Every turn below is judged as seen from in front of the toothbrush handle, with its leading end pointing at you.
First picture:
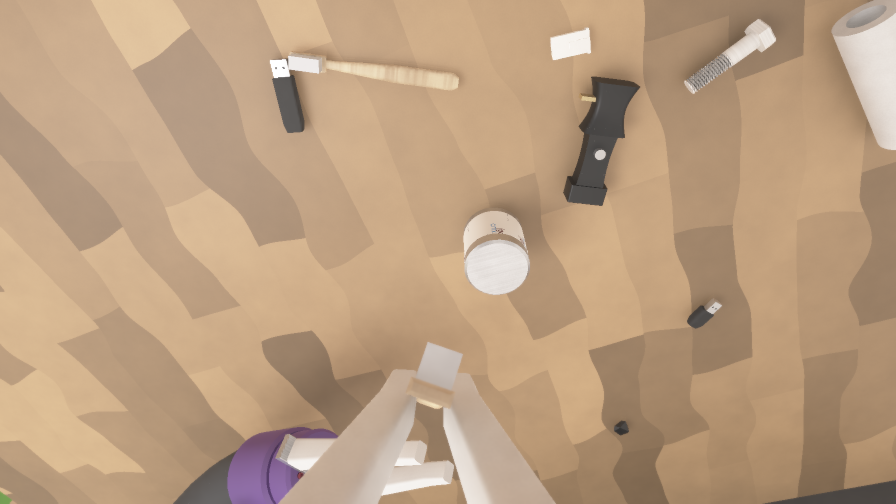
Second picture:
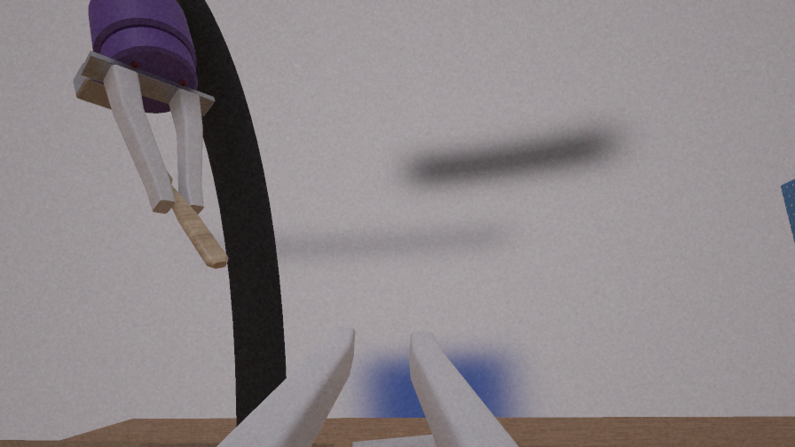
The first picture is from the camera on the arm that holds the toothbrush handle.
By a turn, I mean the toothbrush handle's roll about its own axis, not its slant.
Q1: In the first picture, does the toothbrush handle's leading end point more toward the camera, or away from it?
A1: Away

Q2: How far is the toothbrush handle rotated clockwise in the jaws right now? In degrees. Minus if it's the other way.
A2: -16
